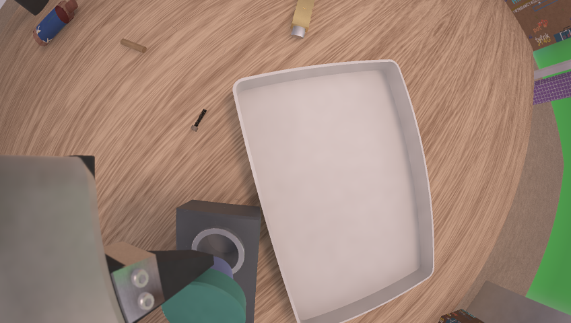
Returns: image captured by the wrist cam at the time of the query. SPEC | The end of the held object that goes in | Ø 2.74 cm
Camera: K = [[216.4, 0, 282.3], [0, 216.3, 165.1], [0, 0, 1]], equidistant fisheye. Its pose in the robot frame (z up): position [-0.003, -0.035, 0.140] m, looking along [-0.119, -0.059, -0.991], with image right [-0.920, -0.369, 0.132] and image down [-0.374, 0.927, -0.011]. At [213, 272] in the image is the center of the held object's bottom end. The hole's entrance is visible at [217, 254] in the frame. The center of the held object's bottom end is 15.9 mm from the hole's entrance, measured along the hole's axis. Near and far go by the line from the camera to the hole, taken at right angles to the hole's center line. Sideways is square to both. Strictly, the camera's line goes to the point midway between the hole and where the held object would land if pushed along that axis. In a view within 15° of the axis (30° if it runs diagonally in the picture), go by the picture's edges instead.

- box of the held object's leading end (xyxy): [195, 256, 232, 287]
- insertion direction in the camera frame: [-0.13, 0.01, 0.99]
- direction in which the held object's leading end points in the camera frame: [-0.13, -0.09, 0.99]
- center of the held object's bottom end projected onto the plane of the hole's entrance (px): [217, 261]
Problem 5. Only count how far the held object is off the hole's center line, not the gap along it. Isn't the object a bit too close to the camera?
No
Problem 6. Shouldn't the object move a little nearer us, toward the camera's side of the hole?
Yes
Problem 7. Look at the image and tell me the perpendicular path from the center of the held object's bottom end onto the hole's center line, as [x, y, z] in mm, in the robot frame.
[1.7, -4.8, 0.0]
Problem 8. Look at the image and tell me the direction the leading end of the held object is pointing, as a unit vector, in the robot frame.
[0.04, -0.10, -0.99]
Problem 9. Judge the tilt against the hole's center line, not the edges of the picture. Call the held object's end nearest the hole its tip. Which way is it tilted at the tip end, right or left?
left
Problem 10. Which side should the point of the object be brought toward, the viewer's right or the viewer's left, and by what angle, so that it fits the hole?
The viewer's right, 2°
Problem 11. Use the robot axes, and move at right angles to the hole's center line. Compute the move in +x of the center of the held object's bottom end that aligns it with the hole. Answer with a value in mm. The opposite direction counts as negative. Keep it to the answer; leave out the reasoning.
1.7
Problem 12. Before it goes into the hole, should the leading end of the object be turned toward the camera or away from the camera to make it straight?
away
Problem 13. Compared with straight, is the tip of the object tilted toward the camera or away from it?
The tip is tilted 6° toward the camera.
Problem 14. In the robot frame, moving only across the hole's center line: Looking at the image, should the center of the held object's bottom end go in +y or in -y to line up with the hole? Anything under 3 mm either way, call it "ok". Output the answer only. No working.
-y
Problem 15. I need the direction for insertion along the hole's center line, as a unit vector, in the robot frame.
[0.00, 0.00, -1.00]
